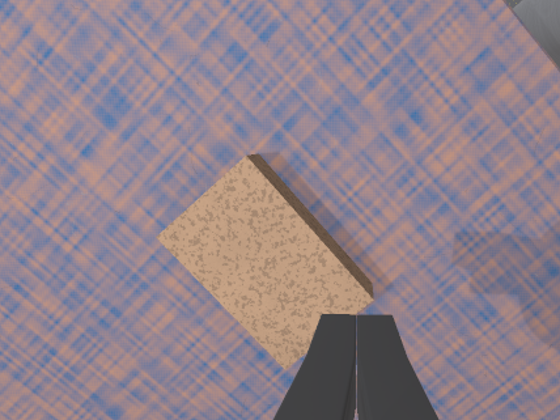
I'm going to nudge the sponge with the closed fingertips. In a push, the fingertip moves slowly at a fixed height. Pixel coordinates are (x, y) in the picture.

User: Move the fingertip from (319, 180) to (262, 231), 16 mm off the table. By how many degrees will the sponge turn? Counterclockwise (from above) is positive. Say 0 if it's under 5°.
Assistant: 26
